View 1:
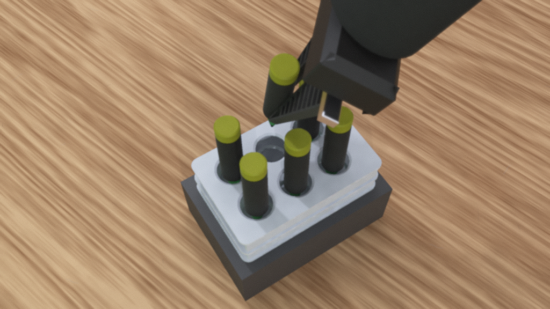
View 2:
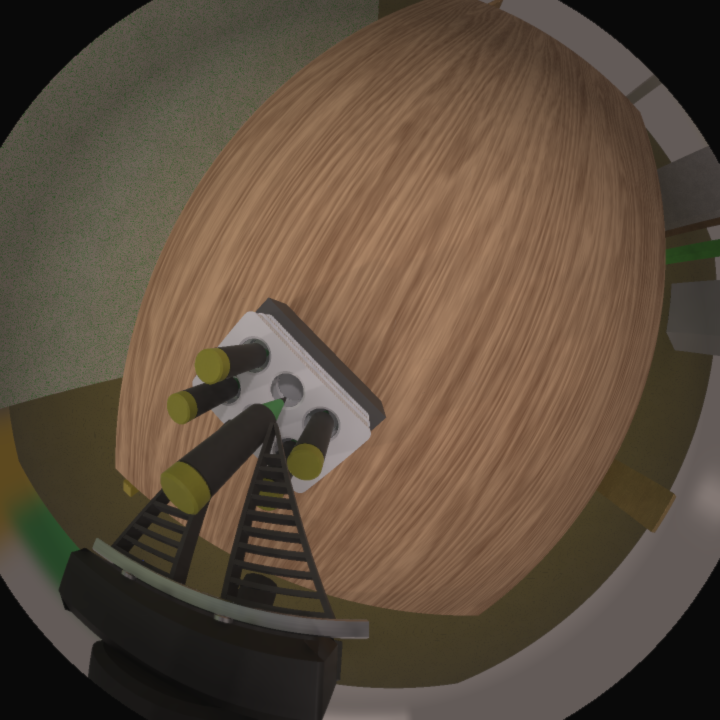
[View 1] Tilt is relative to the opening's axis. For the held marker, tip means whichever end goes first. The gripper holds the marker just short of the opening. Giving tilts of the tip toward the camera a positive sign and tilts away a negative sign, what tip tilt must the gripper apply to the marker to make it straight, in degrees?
+10.6°

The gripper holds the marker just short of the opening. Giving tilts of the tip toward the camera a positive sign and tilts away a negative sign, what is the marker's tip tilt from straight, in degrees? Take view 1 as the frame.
-10.6°

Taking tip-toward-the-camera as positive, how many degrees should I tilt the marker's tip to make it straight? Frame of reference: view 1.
10.6 degrees

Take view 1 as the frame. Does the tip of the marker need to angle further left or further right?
Further right

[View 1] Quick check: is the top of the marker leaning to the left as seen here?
No.

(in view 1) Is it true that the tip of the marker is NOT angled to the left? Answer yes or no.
no

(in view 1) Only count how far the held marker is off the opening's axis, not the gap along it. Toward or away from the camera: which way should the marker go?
Toward the camera

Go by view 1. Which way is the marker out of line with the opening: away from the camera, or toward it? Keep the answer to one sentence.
It is out of line away from the camera.

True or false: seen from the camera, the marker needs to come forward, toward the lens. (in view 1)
True
